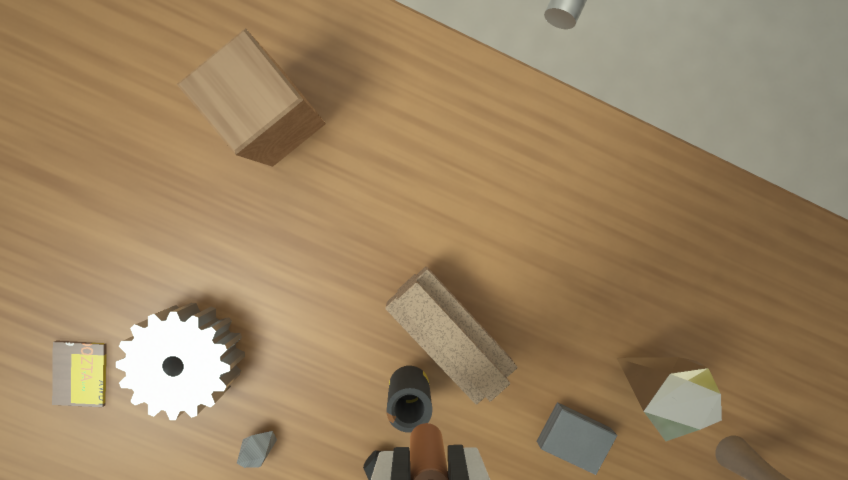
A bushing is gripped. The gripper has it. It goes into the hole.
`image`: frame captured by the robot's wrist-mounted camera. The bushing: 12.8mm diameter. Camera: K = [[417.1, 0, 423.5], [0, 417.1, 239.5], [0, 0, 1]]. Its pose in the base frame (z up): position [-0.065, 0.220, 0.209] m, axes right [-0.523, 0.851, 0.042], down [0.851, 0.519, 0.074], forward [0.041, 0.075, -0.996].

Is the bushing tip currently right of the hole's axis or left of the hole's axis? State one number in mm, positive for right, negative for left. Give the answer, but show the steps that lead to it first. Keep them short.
Tip at (426, 438), hole at (409, 410)
Gap along the axis ≈ 23.7 mm
Pushed straight in, it lands at (423, 409)
Its miss has a component of 14.2 px right
Scale that way ≈ 2.22 px/mm
Offset = 14.2 / 2.22 = 6.4 mm
=> +6.4
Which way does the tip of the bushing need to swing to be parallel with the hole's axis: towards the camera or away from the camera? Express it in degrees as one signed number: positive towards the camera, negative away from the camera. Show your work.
If it were straight, the bushing would be seen about 30° from end-on
It's seen about 30° from end-on
Its rear end leans 30 - 30 = 0°
=> 0
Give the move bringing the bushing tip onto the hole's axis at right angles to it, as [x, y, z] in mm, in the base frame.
[3.5, -5.4, 0.0]
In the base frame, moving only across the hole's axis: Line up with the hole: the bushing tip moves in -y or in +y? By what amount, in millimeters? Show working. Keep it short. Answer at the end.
Move right ≈ -6.4 mm, along [-0.56, 0.83, 0.00]
Move away from the camera ≈ -0.2 mm, along [0.83, 0.56, 0.00]
y: -6.4 × 0.83 + -0.2 × 0.56 = -5.4 mm
=> -y, 5.4 mm
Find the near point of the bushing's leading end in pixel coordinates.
(425, 423)
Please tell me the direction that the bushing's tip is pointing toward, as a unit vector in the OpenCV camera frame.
[-0.04, -0.07, 1.00]
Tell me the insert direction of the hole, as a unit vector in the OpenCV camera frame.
[-0.04, -0.07, 1.00]
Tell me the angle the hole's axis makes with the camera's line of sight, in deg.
26 degrees
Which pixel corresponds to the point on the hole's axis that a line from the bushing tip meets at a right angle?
(410, 439)
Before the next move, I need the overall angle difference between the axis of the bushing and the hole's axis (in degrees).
0 degrees
